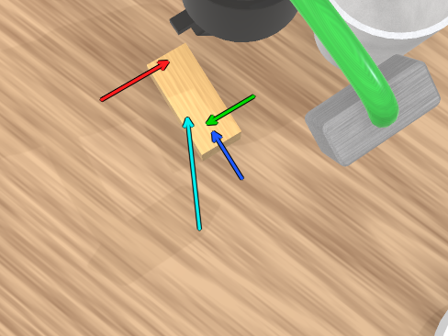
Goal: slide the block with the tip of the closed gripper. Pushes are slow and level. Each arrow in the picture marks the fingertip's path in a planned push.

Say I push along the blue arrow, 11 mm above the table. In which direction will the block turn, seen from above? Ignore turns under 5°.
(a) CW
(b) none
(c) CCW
b
